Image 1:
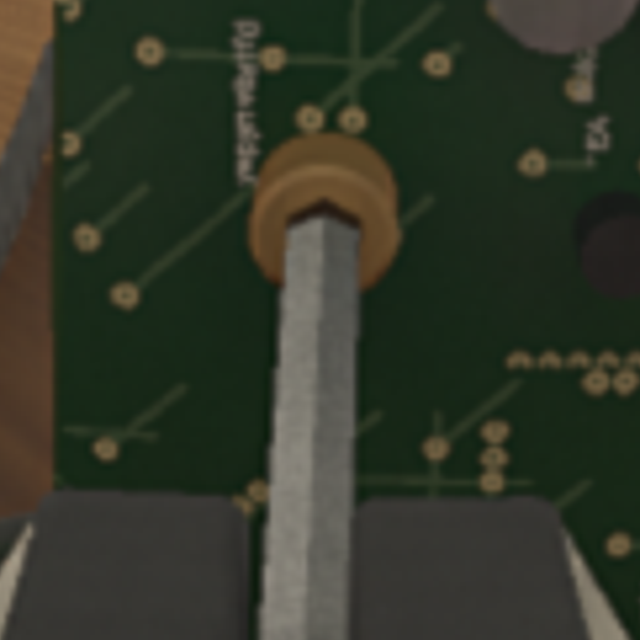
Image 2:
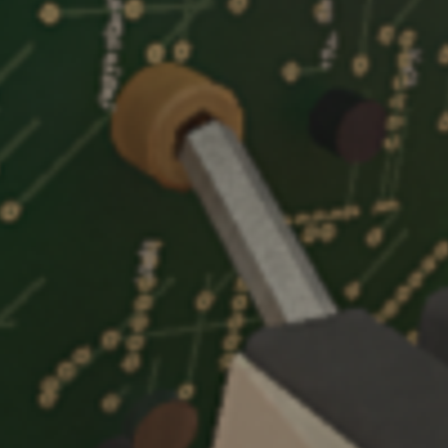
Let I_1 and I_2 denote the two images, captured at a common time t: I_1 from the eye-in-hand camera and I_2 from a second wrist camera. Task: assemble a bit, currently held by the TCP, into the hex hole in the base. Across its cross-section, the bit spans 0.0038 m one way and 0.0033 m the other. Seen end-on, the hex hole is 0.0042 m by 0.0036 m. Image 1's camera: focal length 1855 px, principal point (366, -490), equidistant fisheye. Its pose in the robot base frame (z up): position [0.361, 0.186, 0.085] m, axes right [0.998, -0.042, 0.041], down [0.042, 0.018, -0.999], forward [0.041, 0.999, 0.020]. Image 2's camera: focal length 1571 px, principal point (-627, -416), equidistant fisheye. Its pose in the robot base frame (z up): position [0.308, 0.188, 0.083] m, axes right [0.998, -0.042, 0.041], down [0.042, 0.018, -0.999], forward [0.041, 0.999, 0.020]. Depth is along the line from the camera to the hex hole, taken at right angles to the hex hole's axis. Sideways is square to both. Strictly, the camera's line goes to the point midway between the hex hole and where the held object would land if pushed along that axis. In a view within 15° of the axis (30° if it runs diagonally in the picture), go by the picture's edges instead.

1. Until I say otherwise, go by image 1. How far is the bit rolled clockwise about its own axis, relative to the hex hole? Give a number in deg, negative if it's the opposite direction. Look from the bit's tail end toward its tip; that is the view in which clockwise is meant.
-1.1
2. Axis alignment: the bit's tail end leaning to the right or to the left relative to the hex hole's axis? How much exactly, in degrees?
Left, 0.3°
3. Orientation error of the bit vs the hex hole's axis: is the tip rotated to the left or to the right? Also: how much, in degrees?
Right, 0.3°
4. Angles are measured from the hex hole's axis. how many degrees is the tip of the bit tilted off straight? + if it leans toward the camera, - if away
+24.3°
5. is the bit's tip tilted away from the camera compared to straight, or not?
no
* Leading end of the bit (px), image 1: (323, 241)
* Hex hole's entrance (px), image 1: (323, 236)
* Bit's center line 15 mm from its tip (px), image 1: (311, 490)
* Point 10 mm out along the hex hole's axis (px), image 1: (320, 319)
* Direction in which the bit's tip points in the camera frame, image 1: [0.02, -0.39, 0.92]
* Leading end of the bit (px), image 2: (204, 141)
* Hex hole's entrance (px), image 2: (198, 139)
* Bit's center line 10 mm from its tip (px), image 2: (266, 253)
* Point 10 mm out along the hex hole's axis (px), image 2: (279, 189)
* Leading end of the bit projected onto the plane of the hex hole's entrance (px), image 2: (198, 137)
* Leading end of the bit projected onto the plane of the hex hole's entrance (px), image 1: (323, 235)
